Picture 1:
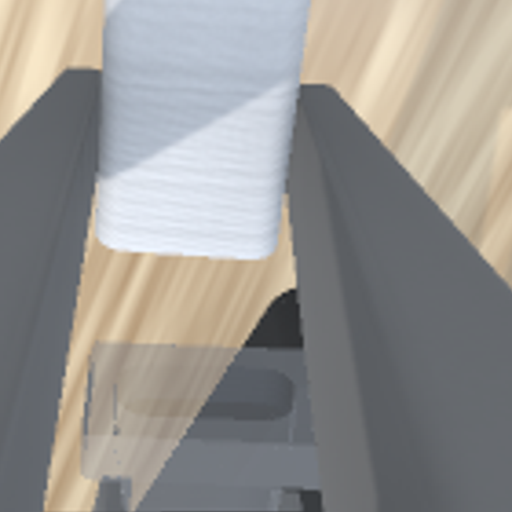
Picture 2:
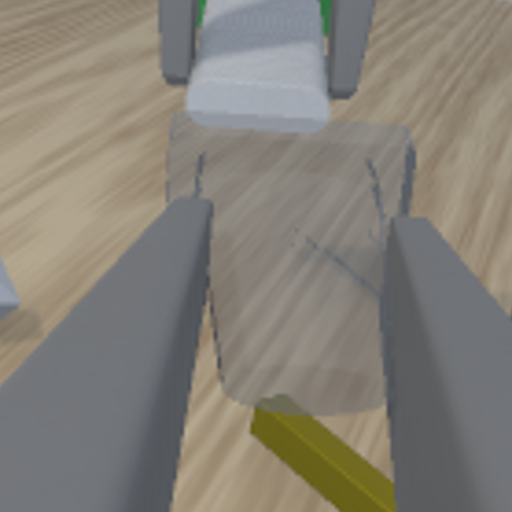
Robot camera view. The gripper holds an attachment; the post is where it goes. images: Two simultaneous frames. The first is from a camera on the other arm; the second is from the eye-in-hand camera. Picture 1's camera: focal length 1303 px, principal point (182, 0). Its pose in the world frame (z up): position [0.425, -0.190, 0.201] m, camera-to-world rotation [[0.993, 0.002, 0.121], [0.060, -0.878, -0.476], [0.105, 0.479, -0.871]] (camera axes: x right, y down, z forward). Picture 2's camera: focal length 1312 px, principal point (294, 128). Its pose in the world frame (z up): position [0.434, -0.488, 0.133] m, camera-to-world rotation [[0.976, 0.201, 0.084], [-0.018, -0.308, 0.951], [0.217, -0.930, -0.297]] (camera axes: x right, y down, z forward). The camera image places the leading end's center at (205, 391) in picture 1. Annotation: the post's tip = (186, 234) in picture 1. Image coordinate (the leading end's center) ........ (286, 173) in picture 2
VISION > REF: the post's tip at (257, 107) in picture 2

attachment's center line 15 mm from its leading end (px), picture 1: (202, 464)
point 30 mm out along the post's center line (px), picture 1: (171, 401)
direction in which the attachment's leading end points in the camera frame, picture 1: [0.03, -0.85, -0.53]
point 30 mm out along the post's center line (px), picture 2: (253, 183)
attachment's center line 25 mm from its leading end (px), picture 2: (294, 257)
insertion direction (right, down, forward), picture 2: [-0.01, -0.36, 0.93]
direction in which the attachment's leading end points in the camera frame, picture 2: [-0.04, -0.37, 0.93]
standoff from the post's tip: 26.9 mm
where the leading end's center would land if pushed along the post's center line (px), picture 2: (286, 107)
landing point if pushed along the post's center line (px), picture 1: (222, 240)
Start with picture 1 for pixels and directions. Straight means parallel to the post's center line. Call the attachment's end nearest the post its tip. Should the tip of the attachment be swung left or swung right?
It should be swung right.
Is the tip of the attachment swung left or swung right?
It's swung left.
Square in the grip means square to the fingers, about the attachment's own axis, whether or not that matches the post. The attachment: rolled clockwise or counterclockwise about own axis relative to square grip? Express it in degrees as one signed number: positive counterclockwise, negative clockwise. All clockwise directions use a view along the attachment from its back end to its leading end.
0.0
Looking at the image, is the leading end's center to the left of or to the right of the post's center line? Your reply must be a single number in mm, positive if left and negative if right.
-4.4
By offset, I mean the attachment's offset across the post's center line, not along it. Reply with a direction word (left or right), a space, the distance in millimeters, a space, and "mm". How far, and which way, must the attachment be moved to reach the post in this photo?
left 4.4 mm
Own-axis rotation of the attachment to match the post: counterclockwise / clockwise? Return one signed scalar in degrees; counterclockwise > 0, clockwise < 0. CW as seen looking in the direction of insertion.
0.0
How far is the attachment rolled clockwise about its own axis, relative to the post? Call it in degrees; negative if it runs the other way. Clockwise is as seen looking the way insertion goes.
0.0
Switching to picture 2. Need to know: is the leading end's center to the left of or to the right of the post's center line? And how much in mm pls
right, 4.4 mm
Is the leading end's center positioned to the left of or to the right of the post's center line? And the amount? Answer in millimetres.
right, 4.4 mm
